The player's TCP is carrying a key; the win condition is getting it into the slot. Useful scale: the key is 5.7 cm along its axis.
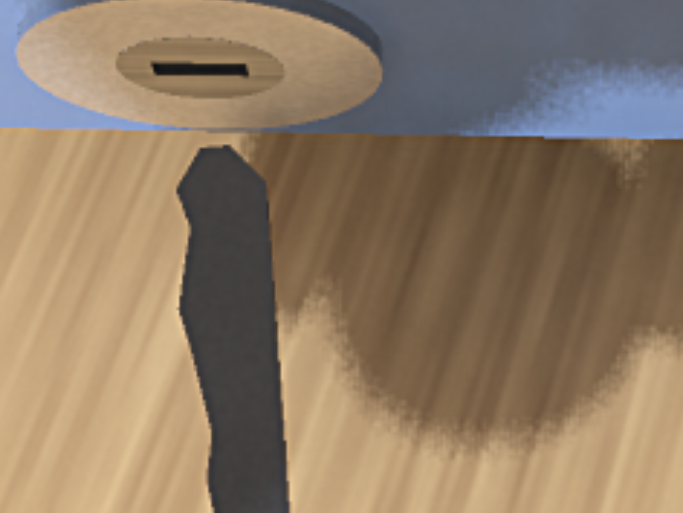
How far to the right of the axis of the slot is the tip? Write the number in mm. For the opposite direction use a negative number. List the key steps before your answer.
Tip at (215, 151), slot at (200, 68)
Gap along the axis ≈ 7.5 mm
Pushed straight in, it lands at (222, 58)
Its miss has a component of 21.4 px to the right
Scale that way ≈ 12.94 px/mm
Offset = 21.4 / 12.94 = 1.7 mm
So: 1.7
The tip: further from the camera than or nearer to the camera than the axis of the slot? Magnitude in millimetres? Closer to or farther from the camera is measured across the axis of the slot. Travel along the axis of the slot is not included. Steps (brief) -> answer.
Tip at (215, 151), slot at (200, 68)
Gap along the axis ≈ 7.5 mm
Pushed straight in, it lands at (222, 58)
Its miss has a component of 12.0 px nearer to the camera
Scale that way ≈ 4.64 px/mm
Offset = 12.0 / 4.64 = 2.6 mm
So: nearer, 2.6 mm
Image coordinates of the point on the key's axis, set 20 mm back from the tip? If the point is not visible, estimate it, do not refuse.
(232, 425)
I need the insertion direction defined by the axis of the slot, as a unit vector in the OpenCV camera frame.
[0.03, -0.88, 0.48]
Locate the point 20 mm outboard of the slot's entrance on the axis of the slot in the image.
(180, 326)
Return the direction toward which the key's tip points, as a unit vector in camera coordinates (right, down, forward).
[-0.10, -0.87, 0.48]
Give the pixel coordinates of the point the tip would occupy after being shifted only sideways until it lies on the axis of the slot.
(193, 161)
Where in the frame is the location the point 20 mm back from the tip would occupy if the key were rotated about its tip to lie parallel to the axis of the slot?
(196, 426)
